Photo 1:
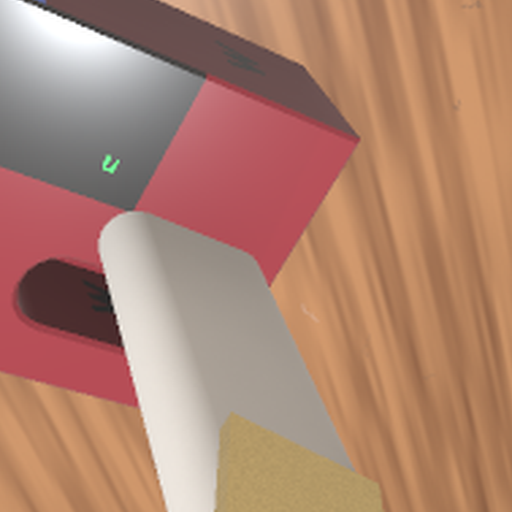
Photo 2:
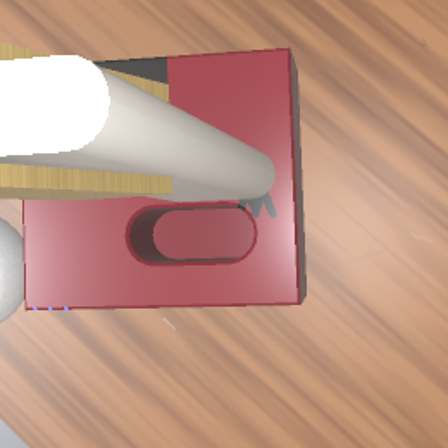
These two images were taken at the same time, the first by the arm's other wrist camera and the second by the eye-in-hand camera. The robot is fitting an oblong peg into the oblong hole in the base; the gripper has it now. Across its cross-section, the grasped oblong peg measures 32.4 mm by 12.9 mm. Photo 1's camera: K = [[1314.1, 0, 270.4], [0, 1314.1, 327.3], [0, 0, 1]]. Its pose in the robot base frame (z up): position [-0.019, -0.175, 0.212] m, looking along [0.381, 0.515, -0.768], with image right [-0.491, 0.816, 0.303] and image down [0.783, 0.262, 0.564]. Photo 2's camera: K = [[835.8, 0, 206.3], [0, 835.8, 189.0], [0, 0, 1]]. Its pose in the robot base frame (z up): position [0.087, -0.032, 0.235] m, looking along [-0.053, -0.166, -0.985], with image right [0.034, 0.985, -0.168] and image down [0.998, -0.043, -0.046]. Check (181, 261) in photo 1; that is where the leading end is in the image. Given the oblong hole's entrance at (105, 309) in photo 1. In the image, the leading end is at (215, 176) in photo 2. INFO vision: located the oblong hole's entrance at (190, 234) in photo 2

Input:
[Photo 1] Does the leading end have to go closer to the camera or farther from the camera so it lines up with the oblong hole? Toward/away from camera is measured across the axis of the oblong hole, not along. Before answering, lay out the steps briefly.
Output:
Leading end at (181, 261), oblong hole at (105, 309)
Gap along the axis ≈ 1.8 mm
Pushed straight in, it lands at (178, 256)
Its miss has a component of 21.2 px closer to the camera
Scale that way ≈ 4.38 px/mm
Offset = 21.2 / 4.38 = 4.8 mm
=> Farther
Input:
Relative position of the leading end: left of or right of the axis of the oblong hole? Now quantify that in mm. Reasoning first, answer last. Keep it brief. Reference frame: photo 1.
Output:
Leading end at (181, 261), oblong hole at (105, 309)
Gap along the axis ≈ 1.8 mm
Pushed straight in, it lands at (178, 256)
Its miss has a component of 88.2 px right
Scale that way ≈ 5.4 px/mm
Offset = 88.2 / 5.4 = 16.3 mm
=> 16.3 mm right
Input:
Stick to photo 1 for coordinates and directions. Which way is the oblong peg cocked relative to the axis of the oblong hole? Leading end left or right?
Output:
Right
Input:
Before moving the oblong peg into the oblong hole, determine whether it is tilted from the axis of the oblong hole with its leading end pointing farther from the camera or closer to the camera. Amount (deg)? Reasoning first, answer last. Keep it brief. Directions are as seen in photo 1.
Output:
If it were straight, the oblong peg would be seen about 36° from end-on
It's seen about 30° from end-on
Its back end leans 36 - 30 = 6° closer to the camera, so its leading end points farther from the camera
=> 6° farther
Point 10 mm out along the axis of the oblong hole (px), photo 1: (117, 340)
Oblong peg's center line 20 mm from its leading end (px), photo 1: (201, 316)
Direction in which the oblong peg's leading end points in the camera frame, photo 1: [-0.23, -0.52, 0.82]
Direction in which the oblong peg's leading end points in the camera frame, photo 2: [0.27, 0.06, 0.96]
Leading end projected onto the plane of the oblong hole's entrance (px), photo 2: (216, 176)
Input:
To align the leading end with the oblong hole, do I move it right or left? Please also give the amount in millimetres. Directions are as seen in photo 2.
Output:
7.2 mm left
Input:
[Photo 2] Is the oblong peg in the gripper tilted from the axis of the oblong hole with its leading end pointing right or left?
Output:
Right
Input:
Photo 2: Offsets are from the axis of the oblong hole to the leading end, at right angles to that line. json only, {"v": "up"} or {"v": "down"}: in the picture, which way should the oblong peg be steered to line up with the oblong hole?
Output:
{"v": "down"}
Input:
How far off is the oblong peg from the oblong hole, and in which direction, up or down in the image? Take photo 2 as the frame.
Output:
15.5 mm up
